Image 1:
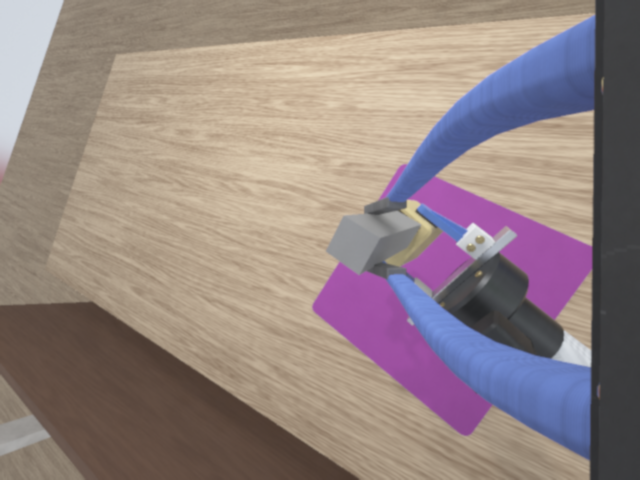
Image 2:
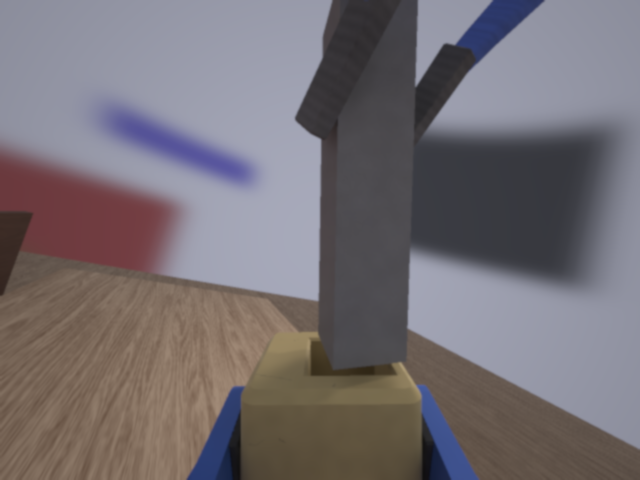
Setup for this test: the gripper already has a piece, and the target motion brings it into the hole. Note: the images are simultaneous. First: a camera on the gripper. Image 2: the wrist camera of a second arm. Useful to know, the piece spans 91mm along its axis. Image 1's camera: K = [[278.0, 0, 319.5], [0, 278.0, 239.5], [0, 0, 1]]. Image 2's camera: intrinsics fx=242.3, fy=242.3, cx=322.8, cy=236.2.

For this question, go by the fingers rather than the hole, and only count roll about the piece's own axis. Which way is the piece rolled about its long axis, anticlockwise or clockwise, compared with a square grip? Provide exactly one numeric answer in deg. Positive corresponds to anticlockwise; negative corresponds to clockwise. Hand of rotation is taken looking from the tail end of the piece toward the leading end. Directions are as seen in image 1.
-31
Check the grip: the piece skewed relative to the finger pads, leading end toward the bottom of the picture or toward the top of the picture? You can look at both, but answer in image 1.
up
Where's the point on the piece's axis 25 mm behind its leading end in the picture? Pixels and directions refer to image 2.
[359, 259]
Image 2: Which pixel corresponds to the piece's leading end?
[357, 346]
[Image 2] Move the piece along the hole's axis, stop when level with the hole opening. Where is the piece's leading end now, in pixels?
[357, 358]
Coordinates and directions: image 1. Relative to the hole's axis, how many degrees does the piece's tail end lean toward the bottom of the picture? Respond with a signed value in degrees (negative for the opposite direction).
2
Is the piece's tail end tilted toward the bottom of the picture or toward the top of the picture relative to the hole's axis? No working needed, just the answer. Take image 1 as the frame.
down
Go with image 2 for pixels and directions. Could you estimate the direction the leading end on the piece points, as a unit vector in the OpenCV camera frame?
[-0.02, 1.00, 0.04]
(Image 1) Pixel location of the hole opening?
[398, 229]
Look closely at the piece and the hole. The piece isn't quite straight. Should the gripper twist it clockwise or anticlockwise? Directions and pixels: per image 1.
clockwise
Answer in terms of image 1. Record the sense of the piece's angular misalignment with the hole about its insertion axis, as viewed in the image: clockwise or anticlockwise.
anticlockwise
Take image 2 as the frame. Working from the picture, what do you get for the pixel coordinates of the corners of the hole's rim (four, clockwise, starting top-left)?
[310, 338], [374, 338], [393, 373], [306, 374]
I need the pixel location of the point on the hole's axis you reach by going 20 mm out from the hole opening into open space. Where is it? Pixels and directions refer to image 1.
[388, 230]
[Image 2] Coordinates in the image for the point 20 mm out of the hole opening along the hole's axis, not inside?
[345, 286]
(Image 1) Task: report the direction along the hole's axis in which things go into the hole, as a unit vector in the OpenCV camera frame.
[0.55, -0.08, 0.83]
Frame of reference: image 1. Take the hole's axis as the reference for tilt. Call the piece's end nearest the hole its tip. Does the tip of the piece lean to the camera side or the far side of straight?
It leans to the far side, by 3°.
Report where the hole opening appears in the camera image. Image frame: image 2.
[345, 353]
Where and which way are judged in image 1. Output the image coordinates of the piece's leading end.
[402, 229]
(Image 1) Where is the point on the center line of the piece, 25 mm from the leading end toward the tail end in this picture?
[392, 232]
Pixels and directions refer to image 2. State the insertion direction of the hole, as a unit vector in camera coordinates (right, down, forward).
[0.00, 1.00, -0.01]
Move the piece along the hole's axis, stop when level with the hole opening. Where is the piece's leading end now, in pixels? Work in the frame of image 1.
[404, 229]
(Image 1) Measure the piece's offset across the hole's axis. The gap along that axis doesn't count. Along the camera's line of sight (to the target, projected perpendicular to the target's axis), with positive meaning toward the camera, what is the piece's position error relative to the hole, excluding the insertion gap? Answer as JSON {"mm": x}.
{"mm": 4.4}
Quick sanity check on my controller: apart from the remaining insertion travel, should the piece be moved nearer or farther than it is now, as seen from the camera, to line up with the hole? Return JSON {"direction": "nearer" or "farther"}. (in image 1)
{"direction": "farther"}
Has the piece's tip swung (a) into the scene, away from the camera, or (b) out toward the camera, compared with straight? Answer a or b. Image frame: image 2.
a
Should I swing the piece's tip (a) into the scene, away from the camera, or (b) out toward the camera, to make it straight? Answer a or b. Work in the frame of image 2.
b
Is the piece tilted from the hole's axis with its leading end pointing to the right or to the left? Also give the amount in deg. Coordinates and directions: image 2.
1° left
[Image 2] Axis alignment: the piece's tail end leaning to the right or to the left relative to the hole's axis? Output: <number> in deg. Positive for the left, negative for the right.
-1
